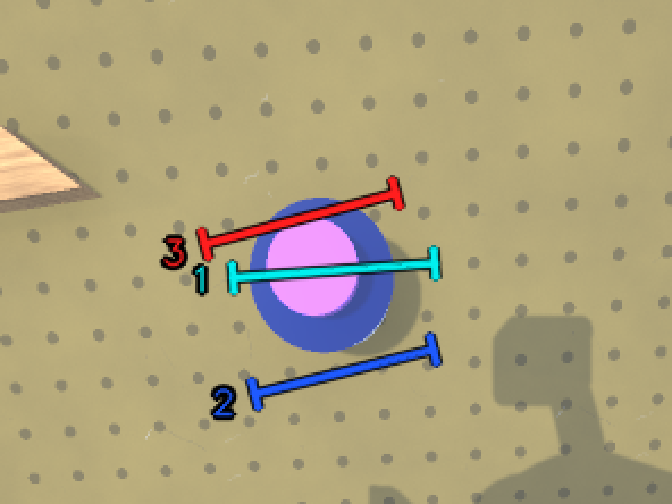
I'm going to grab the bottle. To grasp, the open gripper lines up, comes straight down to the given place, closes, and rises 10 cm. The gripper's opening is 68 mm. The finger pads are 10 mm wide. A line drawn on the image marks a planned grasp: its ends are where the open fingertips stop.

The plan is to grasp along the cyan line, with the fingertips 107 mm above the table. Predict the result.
It's held firmly, and lifts cleanly.
